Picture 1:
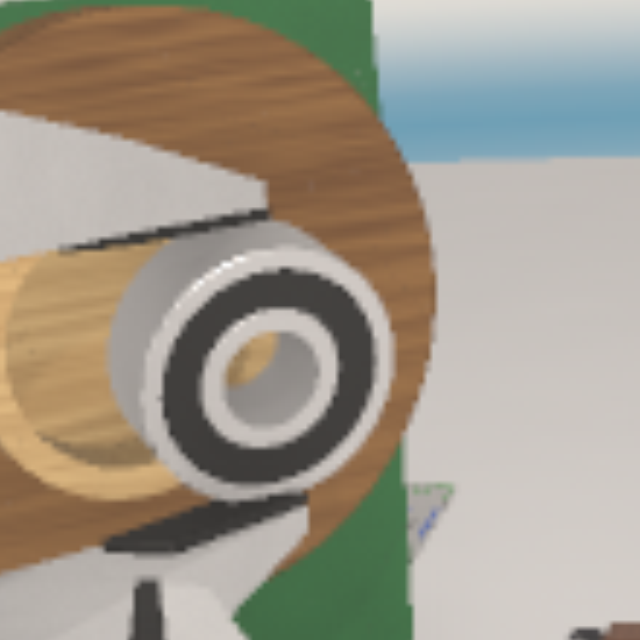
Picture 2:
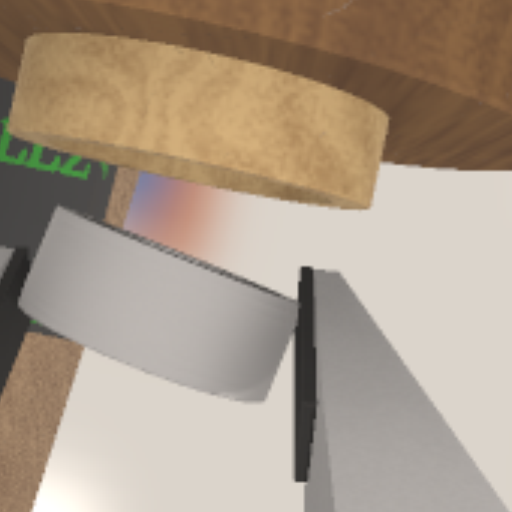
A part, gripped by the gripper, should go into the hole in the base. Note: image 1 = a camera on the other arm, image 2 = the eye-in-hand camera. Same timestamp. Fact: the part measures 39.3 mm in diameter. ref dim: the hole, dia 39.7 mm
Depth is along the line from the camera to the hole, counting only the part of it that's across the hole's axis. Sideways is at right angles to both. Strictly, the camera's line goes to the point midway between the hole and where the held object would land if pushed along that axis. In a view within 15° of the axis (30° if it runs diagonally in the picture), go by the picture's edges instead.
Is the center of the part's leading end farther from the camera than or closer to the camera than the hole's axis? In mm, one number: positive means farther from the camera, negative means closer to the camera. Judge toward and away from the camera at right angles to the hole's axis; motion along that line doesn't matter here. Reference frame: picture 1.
10
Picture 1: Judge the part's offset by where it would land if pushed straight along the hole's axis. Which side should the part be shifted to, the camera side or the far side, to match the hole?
The camera side, 10 mm.
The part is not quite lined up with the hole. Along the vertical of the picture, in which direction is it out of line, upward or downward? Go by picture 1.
Upward
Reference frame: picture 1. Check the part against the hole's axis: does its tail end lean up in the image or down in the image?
Down
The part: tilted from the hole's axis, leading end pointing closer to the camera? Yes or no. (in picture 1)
Yes
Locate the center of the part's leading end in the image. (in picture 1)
[231, 341]
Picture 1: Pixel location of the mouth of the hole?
[129, 343]
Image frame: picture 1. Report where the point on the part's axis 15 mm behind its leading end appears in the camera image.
[270, 378]
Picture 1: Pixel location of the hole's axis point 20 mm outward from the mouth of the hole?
[173, 368]
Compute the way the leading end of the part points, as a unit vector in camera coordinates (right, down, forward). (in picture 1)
[-0.27, -0.43, 0.86]
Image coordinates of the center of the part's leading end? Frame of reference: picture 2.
[182, 255]
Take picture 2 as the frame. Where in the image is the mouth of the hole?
[190, 172]
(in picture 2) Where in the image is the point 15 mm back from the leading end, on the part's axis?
[143, 348]
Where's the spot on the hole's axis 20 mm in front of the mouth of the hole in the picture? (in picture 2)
[160, 315]
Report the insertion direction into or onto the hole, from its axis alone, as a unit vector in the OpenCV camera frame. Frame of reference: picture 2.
[0.21, -0.98, 0.02]
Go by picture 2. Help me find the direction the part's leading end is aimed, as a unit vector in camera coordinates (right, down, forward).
[0.38, -0.93, 0.03]
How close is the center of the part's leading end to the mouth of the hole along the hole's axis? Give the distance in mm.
12 mm
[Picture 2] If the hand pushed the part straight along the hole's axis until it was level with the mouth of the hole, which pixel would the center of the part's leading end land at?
[198, 179]
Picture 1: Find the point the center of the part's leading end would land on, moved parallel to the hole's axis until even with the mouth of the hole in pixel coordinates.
[204, 328]
